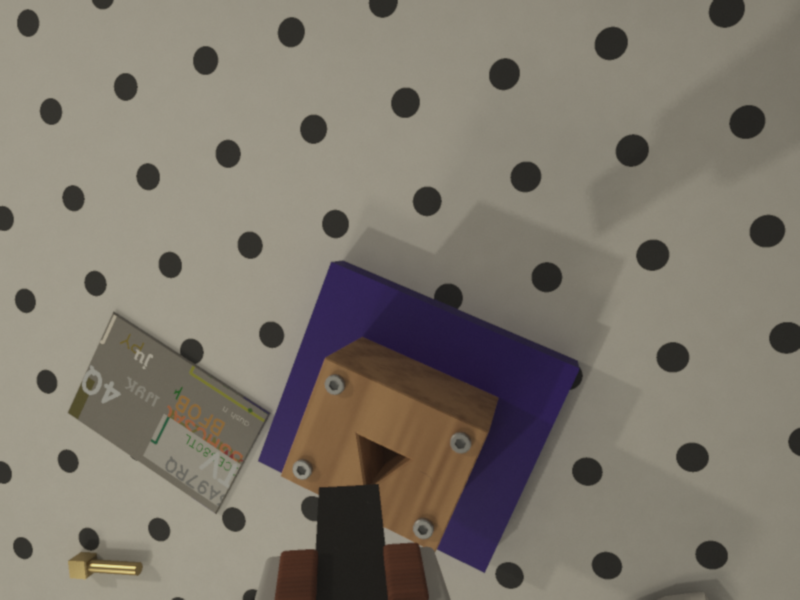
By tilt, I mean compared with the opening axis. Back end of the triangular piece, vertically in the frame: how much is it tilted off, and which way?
10°, down

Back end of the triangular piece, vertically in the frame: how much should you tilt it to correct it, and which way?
10°, up

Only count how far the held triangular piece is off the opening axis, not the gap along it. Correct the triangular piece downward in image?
Yes

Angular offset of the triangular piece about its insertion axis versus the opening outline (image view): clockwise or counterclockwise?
counterclockwise

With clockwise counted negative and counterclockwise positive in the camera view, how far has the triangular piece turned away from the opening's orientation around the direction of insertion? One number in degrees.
+21°

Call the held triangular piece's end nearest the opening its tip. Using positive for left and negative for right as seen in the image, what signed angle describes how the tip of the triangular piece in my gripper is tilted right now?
18°
